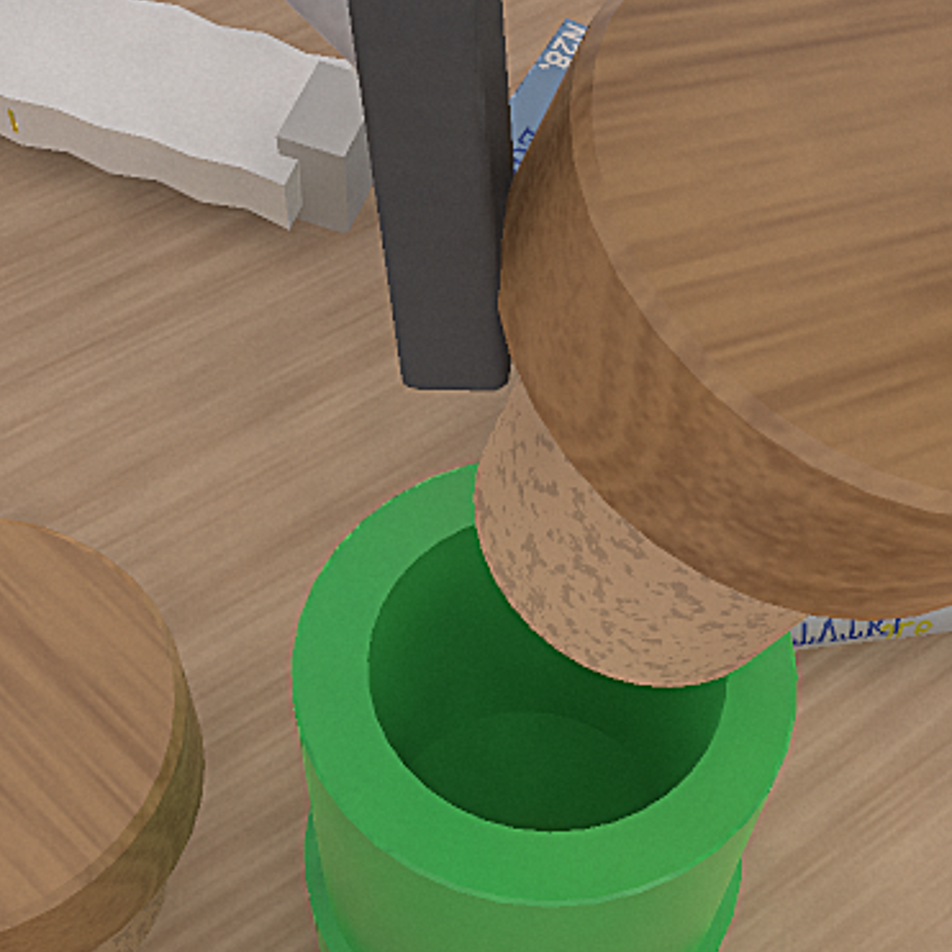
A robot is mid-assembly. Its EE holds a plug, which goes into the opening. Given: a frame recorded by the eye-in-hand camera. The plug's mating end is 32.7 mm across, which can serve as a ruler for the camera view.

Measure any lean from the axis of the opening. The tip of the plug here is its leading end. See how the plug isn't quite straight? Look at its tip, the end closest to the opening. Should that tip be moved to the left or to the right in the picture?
Right
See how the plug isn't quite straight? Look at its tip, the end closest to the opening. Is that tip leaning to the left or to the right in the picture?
Left
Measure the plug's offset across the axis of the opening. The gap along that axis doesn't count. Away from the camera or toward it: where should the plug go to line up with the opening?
Toward it
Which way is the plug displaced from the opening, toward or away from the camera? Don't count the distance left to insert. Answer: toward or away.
away
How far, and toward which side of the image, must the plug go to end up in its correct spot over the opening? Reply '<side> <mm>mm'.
left 6mm
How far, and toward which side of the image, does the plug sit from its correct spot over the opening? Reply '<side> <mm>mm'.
right 6mm
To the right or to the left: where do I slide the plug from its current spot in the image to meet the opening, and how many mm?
To the left, 6 mm
